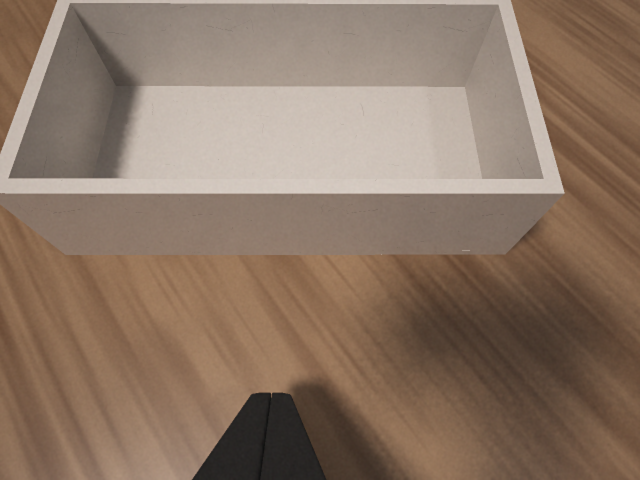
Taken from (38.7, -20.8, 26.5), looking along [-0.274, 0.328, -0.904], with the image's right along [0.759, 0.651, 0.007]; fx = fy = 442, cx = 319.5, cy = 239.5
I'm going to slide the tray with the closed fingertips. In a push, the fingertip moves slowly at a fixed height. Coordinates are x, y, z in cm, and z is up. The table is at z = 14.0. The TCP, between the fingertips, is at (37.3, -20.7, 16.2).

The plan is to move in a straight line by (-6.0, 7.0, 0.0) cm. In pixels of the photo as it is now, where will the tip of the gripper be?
(285, 81)

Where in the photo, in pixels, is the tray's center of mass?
(286, 136)

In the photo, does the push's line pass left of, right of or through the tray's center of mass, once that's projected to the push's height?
Through it

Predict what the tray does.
It slides along with almost no turn.

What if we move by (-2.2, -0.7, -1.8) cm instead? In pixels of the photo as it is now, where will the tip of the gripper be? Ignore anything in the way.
(197, 369)
